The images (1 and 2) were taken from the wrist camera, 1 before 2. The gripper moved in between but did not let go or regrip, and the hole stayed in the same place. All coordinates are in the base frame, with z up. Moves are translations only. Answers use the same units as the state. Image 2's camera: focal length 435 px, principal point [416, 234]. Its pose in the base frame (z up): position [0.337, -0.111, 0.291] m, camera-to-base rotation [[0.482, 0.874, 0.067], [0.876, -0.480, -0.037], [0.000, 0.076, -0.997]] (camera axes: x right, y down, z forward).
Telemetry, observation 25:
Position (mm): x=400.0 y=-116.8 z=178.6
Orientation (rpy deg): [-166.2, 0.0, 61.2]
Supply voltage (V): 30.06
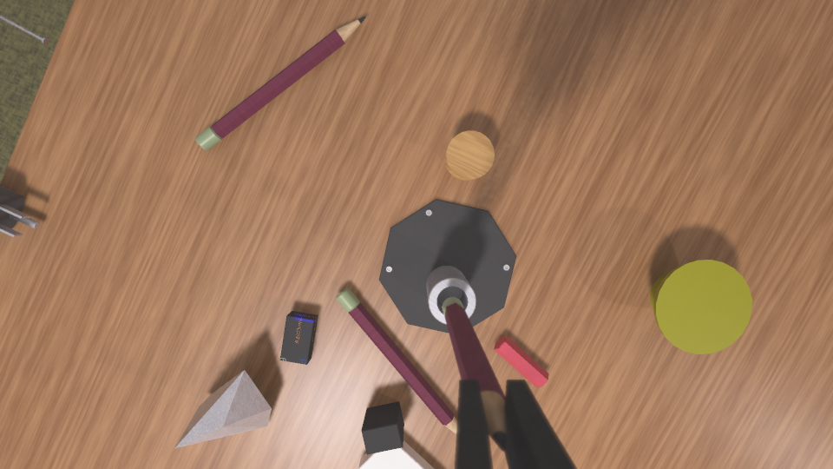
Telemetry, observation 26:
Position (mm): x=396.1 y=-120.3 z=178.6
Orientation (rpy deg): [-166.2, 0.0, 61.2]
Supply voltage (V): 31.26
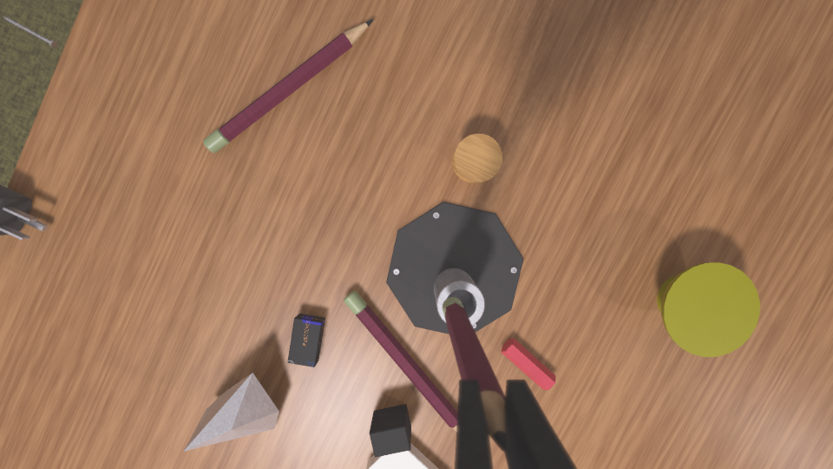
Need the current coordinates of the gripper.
x=396.1 y=-120.3 z=178.6
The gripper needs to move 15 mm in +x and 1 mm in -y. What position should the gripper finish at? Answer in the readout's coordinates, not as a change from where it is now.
x=411.1 y=-121.3 z=178.6
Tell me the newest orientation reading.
[-166.2, 0.0, 61.2]
